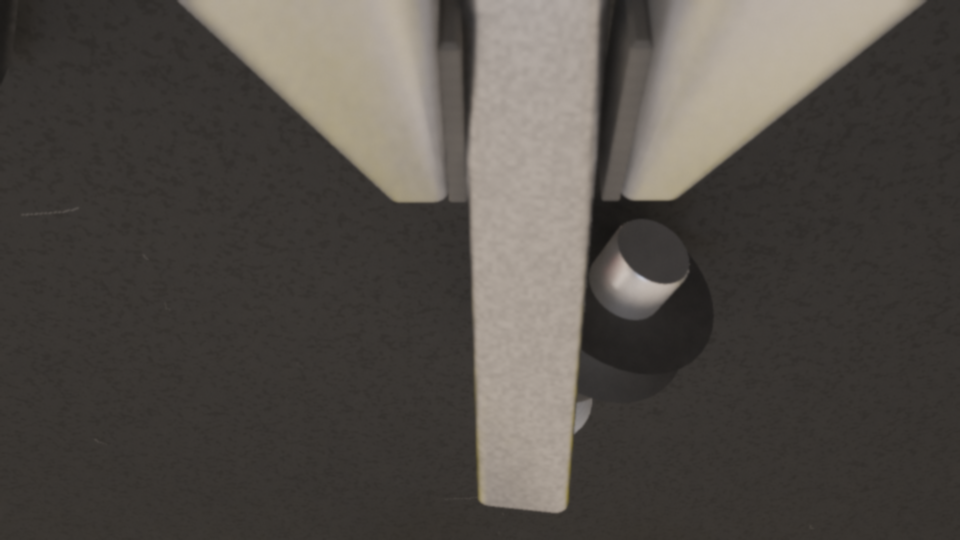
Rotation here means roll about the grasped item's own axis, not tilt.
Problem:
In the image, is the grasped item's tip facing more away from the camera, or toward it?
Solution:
away
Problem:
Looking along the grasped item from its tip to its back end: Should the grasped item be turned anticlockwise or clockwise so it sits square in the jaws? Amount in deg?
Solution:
clockwise, 8 degrees
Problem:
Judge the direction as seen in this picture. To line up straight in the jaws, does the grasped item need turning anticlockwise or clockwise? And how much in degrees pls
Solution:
anticlockwise, 8 degrees
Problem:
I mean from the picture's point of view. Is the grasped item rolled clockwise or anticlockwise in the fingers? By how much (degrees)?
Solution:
clockwise, 8 degrees
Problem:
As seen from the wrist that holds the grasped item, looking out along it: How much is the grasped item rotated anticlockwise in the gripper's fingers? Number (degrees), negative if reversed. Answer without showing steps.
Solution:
-8
